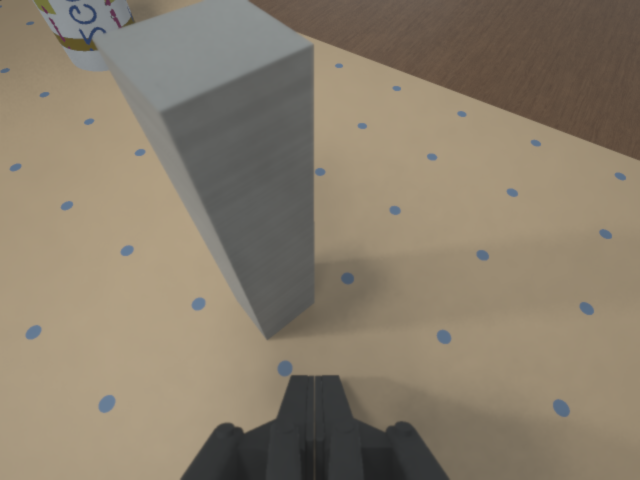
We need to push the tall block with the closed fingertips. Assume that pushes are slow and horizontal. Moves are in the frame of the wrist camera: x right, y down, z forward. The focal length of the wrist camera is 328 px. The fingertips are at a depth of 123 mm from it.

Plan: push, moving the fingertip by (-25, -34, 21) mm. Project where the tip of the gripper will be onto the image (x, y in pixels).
(257, 298)

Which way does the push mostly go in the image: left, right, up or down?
up

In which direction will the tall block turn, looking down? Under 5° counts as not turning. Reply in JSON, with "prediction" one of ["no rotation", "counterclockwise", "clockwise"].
{"prediction": "clockwise"}

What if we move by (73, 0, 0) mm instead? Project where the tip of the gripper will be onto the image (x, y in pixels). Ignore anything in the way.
(509, 398)
